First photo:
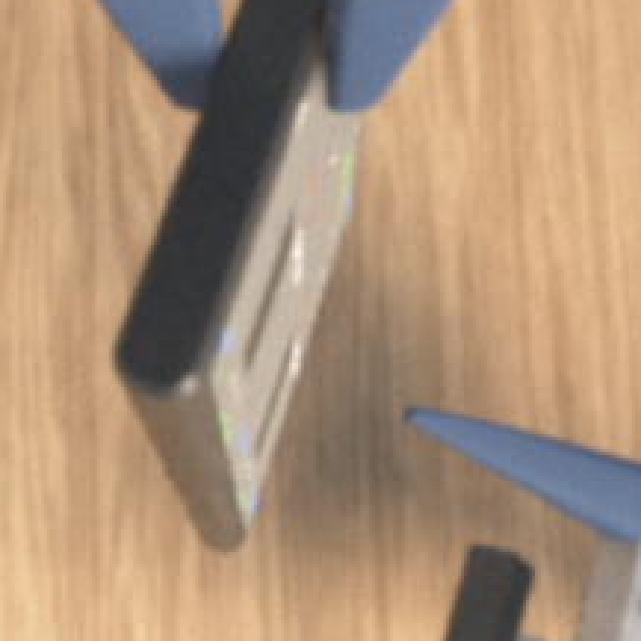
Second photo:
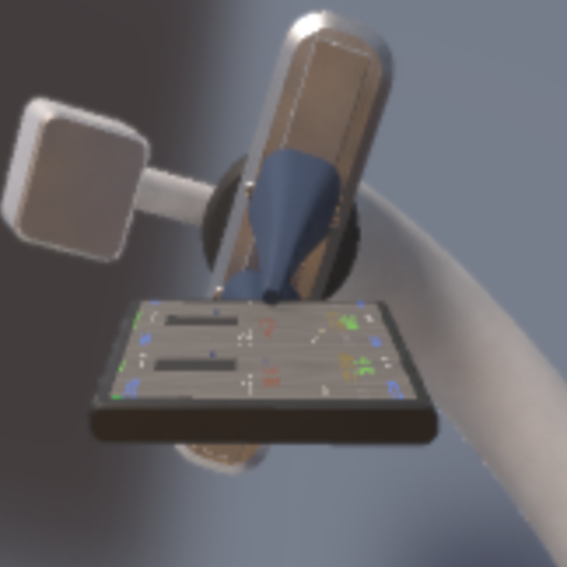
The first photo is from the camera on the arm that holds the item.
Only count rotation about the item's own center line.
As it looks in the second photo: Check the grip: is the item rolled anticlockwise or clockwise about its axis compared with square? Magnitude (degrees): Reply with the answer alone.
anticlockwise, 18 deg
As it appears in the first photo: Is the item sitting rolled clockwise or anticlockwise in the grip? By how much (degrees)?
clockwise, 18 deg
